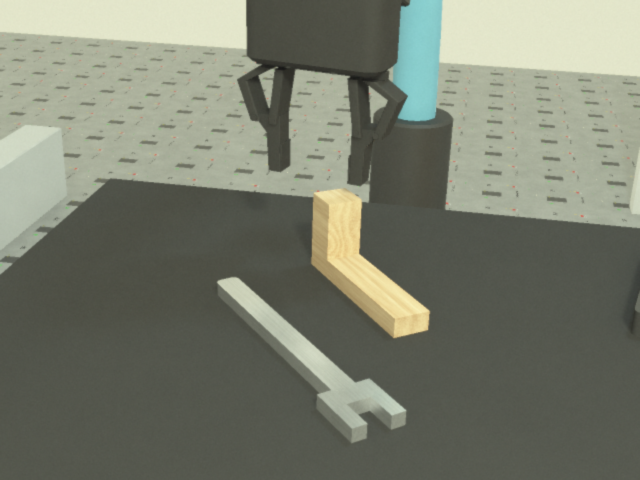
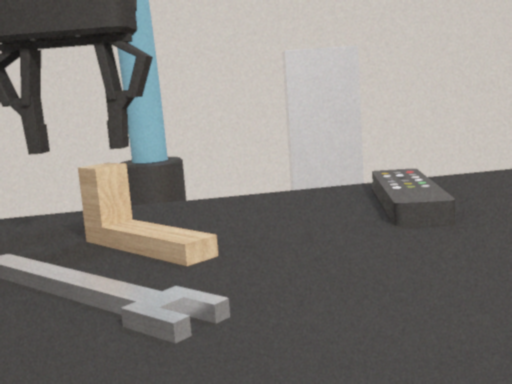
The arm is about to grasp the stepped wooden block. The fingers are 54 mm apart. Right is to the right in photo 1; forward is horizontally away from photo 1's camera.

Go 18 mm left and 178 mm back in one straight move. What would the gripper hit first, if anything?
Nothing
